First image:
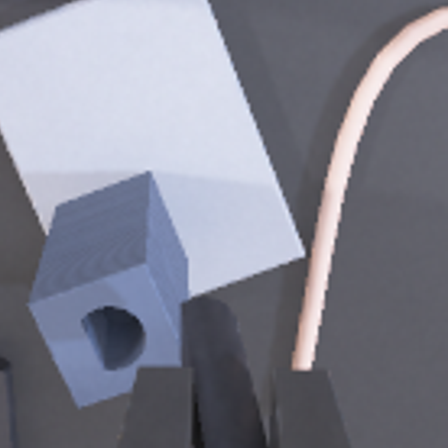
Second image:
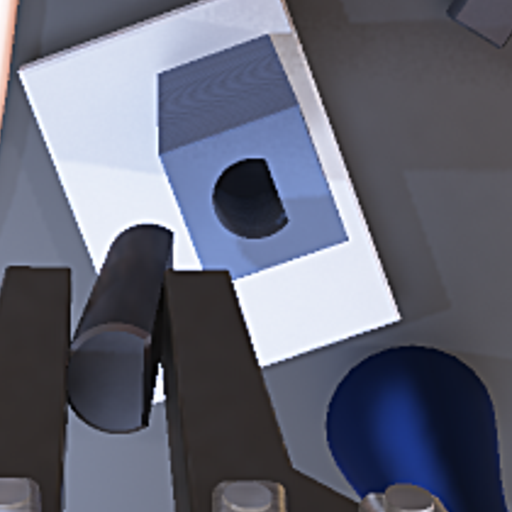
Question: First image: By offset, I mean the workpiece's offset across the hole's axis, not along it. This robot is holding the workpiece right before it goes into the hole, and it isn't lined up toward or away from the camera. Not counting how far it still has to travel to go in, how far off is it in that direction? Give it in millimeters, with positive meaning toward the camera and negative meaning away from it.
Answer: +8.0 mm
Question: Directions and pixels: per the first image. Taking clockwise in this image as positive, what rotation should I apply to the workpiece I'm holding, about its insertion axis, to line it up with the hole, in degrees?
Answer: -21.9°
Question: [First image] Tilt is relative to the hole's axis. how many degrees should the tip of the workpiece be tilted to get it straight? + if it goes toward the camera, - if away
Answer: -5.5°
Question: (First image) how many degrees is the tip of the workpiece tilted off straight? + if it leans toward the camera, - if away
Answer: +5.5°
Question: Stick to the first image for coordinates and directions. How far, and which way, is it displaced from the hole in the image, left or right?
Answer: 16.7 mm right
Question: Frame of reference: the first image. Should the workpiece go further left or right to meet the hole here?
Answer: left
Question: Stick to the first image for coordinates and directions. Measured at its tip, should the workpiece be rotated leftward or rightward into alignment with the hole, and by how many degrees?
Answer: Rightward, 4.2°
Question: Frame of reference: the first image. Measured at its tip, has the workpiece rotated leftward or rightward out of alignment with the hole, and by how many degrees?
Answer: Leftward, 4.2°
